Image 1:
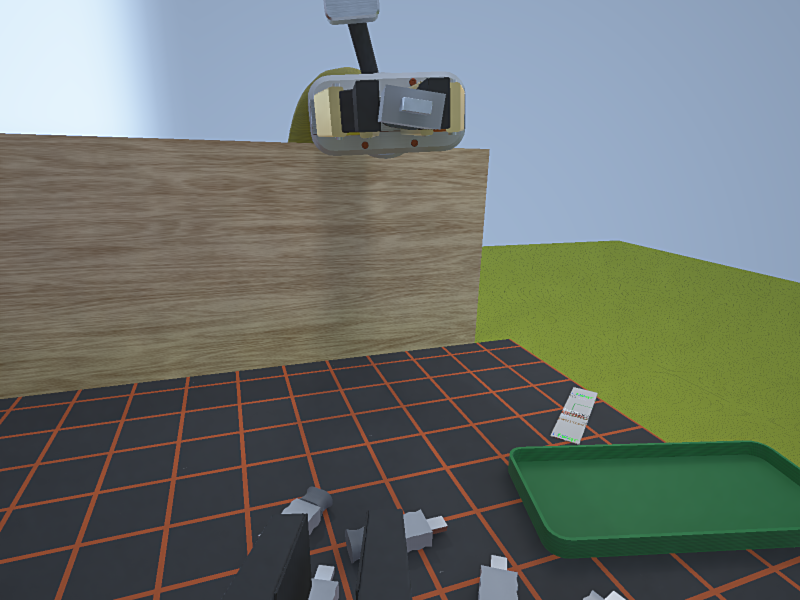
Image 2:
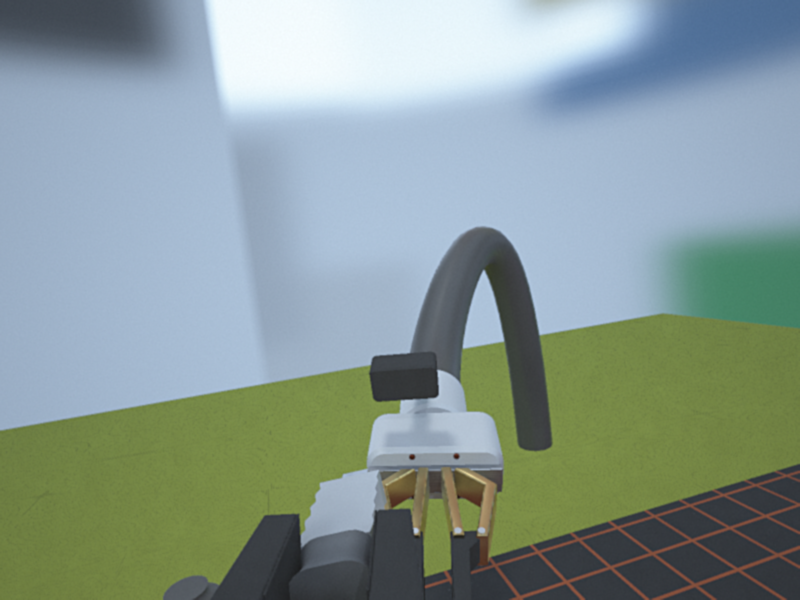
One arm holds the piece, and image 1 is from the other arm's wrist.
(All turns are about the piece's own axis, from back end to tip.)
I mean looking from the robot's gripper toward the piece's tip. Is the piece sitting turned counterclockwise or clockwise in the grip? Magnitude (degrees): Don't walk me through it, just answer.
counterclockwise, 10°

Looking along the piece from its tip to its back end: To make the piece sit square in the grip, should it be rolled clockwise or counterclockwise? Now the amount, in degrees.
counterclockwise, 10°

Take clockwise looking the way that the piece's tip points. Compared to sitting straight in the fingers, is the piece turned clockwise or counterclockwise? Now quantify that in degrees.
counterclockwise, 10°
